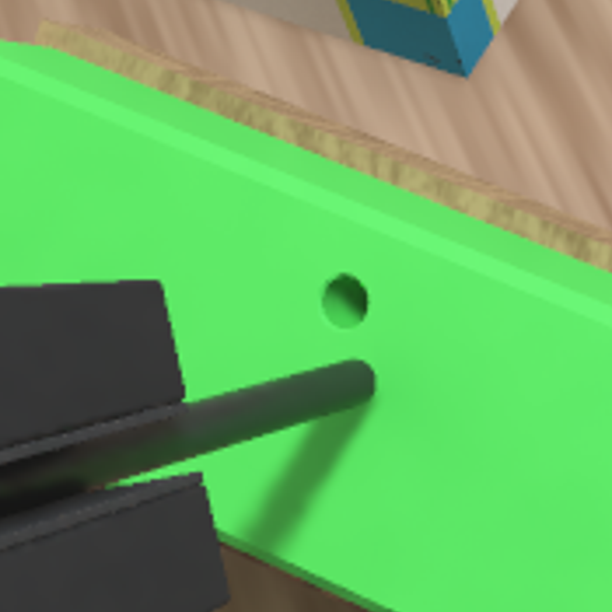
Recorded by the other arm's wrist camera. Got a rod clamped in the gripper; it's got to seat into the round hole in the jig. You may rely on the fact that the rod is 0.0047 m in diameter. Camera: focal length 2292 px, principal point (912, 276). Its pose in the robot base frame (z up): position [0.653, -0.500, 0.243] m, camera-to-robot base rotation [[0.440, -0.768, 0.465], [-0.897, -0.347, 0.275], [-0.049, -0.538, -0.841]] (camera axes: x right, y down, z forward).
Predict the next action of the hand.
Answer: Swing the rod's rear end 5° toward the top of the picture and 4° further from the camera, pivoting on its tip. Move the rod 8 mm toward the top of the picture and 2 mm further from the camera. Then push it straight in.
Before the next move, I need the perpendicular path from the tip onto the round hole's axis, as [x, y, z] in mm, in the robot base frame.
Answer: [5.2, 5.1, 3.7]
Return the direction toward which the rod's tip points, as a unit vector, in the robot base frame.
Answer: [0.61, 0.10, -0.78]
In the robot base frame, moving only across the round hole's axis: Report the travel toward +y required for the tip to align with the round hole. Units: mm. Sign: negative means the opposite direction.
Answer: 5
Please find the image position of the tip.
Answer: (356, 381)
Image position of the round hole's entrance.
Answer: (343, 302)
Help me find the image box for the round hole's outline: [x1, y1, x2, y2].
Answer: [320, 276, 366, 328]
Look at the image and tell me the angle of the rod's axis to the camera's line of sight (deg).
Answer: 27
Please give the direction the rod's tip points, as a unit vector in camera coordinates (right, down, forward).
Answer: [0.22, -0.09, 0.97]
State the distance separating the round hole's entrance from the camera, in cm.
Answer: 23.6 cm
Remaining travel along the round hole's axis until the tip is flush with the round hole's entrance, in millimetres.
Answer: 2 mm
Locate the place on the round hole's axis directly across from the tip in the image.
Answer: (333, 302)
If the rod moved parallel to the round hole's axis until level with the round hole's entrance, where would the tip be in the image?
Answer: (365, 380)
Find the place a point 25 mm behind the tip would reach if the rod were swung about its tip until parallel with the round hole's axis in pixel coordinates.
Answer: (207, 394)
